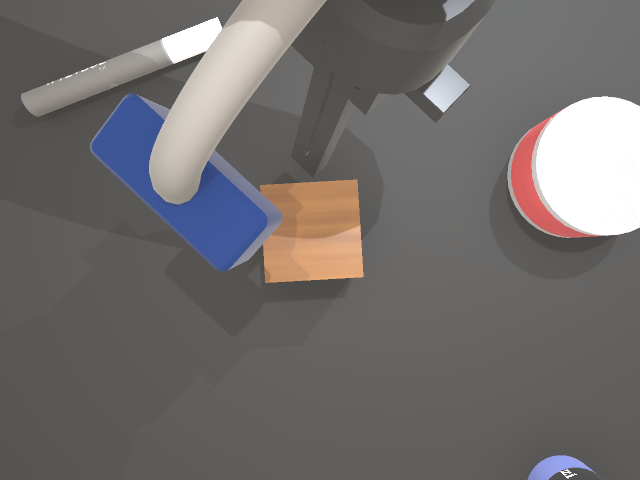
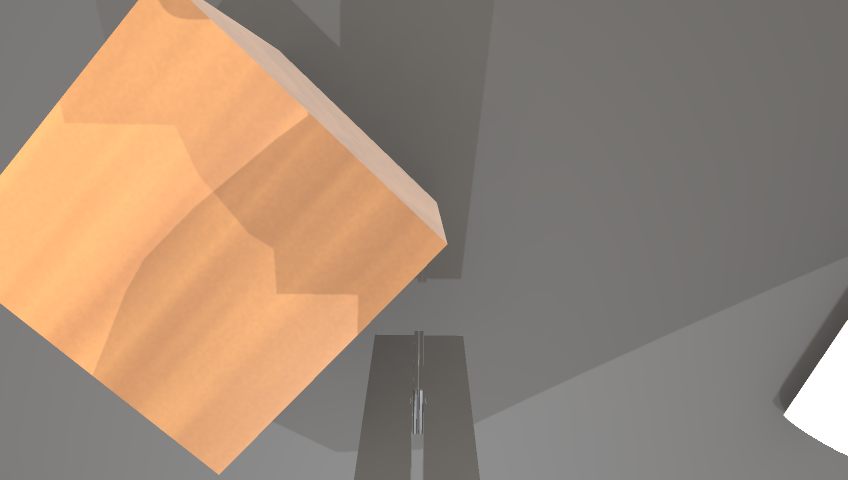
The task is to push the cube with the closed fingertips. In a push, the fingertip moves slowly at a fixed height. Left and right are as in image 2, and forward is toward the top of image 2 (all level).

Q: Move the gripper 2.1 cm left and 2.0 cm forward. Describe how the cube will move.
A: It slides along with almost no turn.
